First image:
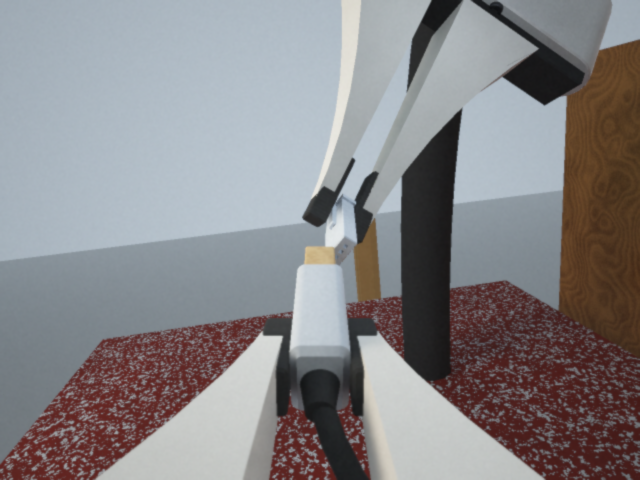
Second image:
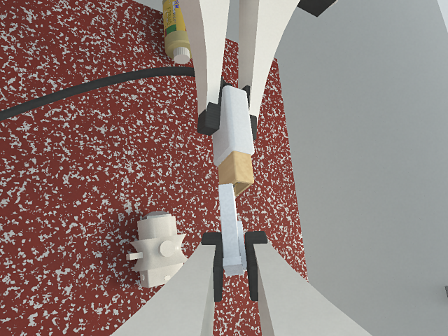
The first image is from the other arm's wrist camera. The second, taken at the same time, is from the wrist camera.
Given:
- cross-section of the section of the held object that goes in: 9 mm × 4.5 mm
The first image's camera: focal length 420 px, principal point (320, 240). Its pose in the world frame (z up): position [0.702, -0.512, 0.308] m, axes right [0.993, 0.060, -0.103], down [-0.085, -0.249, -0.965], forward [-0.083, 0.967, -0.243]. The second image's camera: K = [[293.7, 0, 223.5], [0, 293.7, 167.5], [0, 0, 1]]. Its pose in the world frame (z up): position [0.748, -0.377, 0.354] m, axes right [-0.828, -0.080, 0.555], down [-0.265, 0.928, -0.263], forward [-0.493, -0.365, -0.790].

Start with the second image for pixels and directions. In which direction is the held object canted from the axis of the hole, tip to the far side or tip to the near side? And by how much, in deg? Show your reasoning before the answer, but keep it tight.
If it were straight, the held object would be seen about 65° from end-on
It's seen about 60° from end-on
Its back end leans 65 - 60 = 5° to the near side, so its tip points to the far side
Answer: 5° to the far side

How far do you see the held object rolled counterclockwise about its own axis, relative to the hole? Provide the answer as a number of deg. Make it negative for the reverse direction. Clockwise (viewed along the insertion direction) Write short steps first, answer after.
Across its tip, its midline runs from (219, 191) to (233, 189)
Matched to the hole, that would run from (220, 189) to (232, 191)
So it's rolled about 34° counterclockwise
Answer: 34

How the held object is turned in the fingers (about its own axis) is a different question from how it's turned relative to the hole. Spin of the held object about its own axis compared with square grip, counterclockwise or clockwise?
Counterclockwise

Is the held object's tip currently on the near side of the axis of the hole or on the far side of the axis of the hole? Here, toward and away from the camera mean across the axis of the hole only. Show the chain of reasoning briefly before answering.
The second image: tip at (226, 190), hole at (236, 188)
The first image: tip at (340, 251), hole at (320, 266)
Let g be the gap along the axis, d the offset away from the second image's camera, and s the offset to the right in the second image
s ≈ -3.3 mm
In the second image it looks 0.3 mm out along the axis: 0.9 g + 0.43 d + 0.01 s = 0.3
In the first image it looks 3.8 mm out along the axis: 0.49 g - 0.75 d + 0.45 s = 3.8
Solving: g = 2.8 mm, d = -5.2 mm
Answer: Near side
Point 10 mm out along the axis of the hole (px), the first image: (320, 248)
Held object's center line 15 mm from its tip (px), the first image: (340, 225)
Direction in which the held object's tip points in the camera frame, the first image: [-0.03, 0.50, -0.87]
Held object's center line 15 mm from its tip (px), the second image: (230, 235)
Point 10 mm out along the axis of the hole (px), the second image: (239, 216)
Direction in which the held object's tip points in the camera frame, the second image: [-0.07, -0.82, 0.56]
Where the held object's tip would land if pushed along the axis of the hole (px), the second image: (226, 182)
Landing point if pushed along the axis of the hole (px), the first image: (341, 256)

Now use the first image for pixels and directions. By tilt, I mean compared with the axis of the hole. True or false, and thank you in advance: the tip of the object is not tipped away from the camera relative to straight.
False

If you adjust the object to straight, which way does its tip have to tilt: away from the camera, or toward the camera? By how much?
Toward the camera, 4 degrees
